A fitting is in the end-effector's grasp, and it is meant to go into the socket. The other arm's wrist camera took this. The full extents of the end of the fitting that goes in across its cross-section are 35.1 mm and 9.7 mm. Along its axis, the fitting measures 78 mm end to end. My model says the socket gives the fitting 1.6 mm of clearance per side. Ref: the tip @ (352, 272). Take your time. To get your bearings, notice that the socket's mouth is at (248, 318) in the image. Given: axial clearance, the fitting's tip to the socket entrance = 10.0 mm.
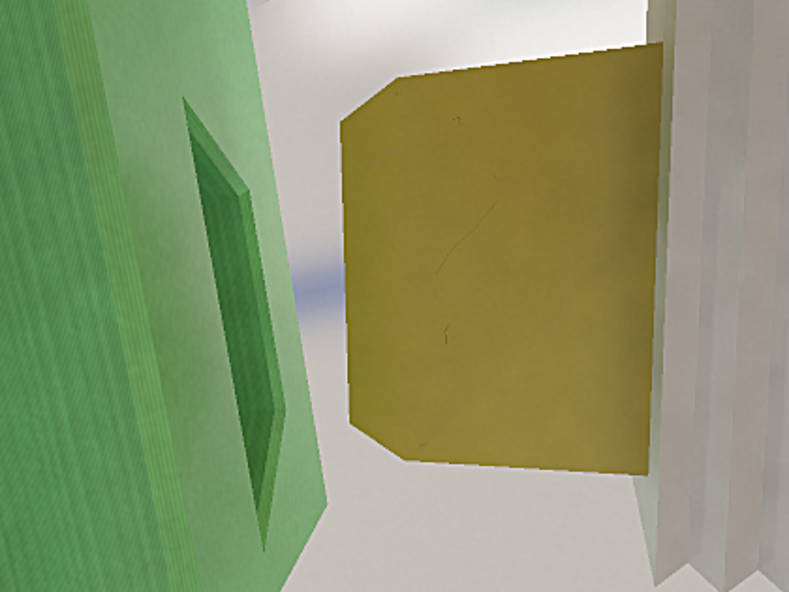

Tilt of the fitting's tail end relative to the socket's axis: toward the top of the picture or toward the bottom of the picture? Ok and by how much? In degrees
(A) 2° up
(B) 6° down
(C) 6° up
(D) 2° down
B

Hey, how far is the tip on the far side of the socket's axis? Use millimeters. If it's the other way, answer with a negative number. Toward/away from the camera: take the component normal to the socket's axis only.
3

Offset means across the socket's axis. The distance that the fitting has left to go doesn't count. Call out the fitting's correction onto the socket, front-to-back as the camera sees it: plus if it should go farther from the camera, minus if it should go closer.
-3 mm
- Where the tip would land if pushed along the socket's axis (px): (254, 285)

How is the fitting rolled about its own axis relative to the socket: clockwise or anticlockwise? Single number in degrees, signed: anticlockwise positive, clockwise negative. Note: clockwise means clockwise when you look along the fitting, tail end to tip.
-4

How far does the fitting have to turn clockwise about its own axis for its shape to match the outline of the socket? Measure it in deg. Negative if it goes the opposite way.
-4

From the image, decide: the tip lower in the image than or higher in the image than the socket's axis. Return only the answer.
Higher

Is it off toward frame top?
Yes
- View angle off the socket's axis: 72°

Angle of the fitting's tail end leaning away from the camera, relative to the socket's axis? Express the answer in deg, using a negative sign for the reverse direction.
1
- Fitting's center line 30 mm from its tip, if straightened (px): (729, 223)
